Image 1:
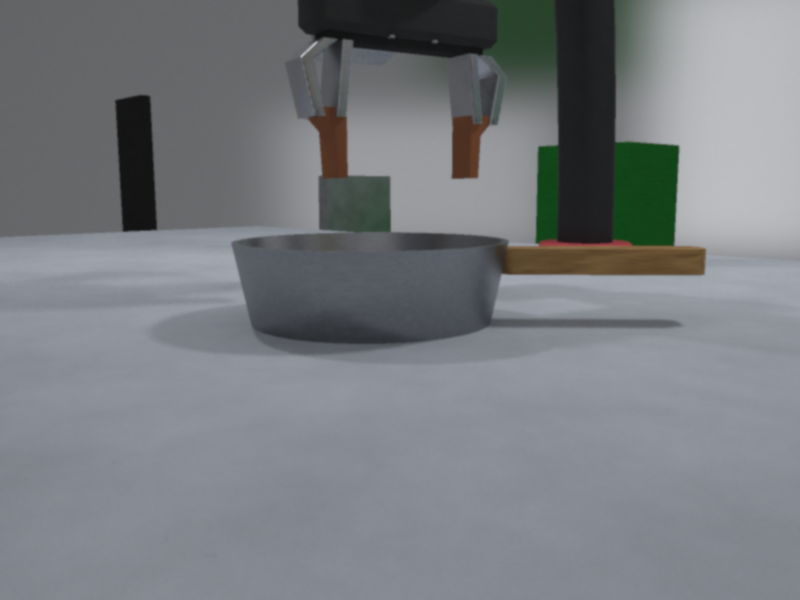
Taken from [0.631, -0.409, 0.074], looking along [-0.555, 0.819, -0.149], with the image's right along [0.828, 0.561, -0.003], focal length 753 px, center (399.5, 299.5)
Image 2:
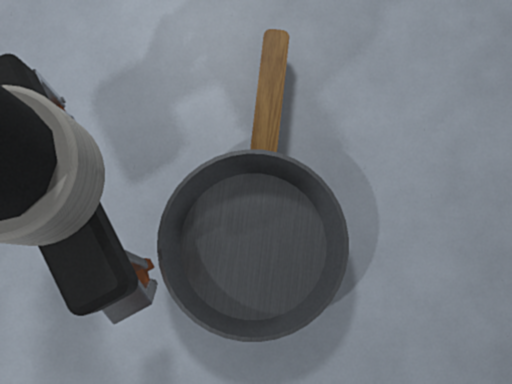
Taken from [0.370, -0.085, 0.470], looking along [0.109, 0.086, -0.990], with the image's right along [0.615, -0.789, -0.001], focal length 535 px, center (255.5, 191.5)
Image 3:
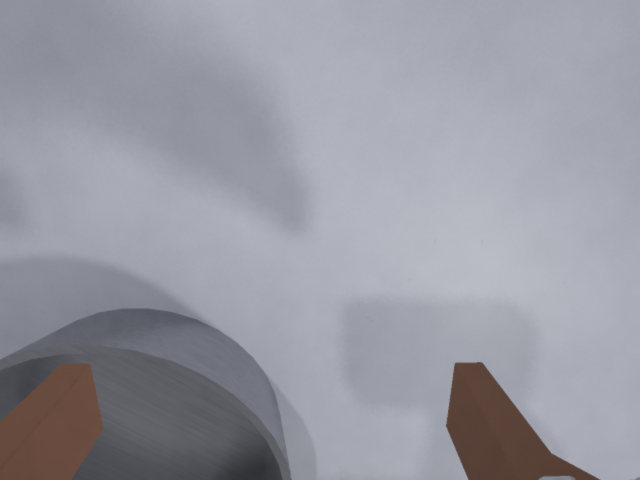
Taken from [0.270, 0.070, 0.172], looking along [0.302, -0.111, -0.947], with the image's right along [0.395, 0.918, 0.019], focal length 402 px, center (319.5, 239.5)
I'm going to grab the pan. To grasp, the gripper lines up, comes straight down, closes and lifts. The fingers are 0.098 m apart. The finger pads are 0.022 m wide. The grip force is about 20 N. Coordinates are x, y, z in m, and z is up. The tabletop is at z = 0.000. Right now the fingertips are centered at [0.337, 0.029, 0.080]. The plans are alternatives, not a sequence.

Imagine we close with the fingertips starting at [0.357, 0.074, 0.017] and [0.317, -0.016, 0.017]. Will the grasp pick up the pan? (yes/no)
no

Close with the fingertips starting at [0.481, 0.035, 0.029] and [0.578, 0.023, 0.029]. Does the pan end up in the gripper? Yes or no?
No

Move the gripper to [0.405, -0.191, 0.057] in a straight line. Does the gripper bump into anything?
No.

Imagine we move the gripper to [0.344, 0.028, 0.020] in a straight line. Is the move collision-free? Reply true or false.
false

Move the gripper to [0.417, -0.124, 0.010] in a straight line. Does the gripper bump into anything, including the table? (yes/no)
yes

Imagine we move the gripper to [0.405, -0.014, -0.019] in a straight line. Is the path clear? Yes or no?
No
